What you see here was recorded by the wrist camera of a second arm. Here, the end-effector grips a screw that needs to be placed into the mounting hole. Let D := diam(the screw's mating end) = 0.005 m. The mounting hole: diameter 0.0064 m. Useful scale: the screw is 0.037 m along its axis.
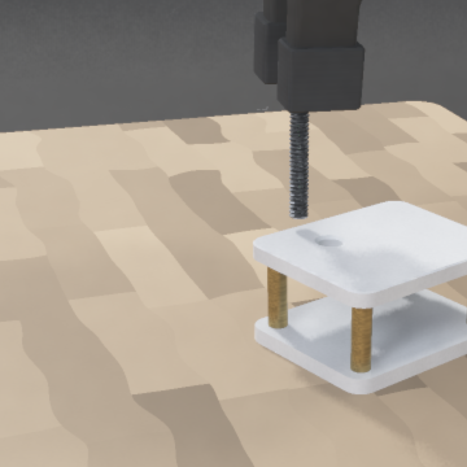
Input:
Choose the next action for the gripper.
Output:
Swing the screw's back end 2° toward the viewer, pivoting on its lower end. Shift the screw 7.9 mm to the right and 7.9 mm toward the viewer. Then guide it straight in.
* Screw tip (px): (298, 216)
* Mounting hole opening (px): (330, 240)
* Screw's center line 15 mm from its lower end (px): (299, 157)
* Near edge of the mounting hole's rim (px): (330, 245)
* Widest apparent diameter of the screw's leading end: 19 px
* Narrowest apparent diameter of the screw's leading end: 6 px
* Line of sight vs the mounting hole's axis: 69°
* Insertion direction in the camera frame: [-0.06, 0.86, 0.51]
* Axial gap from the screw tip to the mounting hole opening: 3.2 mm
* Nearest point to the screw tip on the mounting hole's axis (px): (330, 228)
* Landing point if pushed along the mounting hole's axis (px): (298, 228)
